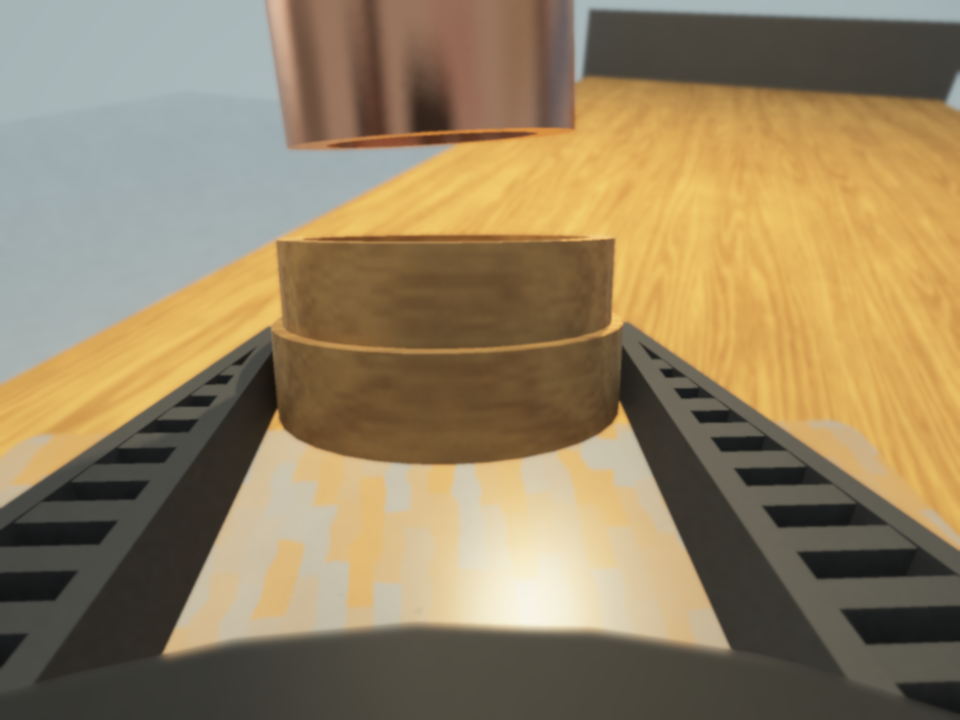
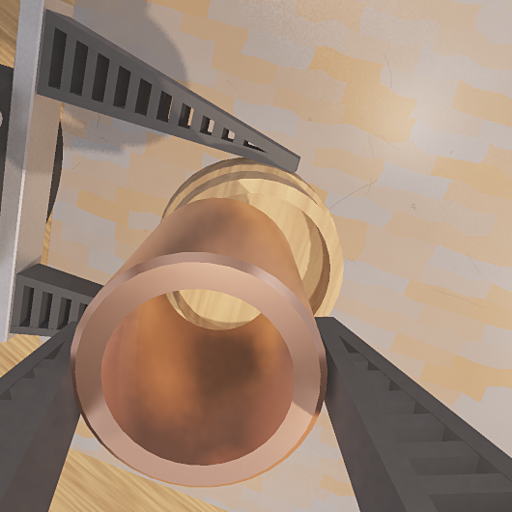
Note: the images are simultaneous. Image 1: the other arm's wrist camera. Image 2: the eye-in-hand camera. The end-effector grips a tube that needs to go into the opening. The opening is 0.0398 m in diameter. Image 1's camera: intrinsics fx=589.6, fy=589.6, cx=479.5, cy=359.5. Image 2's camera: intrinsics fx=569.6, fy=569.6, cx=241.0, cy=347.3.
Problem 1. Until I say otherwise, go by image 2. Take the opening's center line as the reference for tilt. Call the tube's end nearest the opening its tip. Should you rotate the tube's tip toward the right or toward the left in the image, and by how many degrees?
Toward the left, 3°

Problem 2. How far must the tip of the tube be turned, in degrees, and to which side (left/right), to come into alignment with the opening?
3 degrees, left
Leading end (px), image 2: (218, 276)
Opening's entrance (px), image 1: (448, 237)
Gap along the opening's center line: 11.8 mm
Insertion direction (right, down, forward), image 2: [-0.05, -0.44, 0.90]
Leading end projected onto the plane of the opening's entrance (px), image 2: (217, 260)

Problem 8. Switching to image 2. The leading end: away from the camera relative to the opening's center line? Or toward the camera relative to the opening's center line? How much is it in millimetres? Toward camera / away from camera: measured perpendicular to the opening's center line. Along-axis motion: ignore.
4.8 mm toward

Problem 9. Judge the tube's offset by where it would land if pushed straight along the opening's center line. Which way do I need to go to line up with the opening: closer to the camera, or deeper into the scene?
Deeper into the scene.
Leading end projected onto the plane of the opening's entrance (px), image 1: (435, 239)
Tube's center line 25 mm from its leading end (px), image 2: (212, 310)
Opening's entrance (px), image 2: (250, 275)

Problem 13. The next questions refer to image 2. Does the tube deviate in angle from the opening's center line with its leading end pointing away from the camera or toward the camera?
Away

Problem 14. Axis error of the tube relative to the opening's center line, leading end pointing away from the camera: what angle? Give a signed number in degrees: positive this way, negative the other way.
5
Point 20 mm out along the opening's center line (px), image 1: (445, 84)
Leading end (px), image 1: (432, 140)
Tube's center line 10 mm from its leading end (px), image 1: (425, 49)
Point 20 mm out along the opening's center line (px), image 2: (256, 304)

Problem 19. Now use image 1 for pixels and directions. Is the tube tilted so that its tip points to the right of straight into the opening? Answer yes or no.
yes

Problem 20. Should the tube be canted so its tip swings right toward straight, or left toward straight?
Left

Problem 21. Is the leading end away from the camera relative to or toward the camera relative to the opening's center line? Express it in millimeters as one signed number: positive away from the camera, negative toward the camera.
-8.7

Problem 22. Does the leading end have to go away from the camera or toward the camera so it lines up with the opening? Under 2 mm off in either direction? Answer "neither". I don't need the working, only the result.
Away
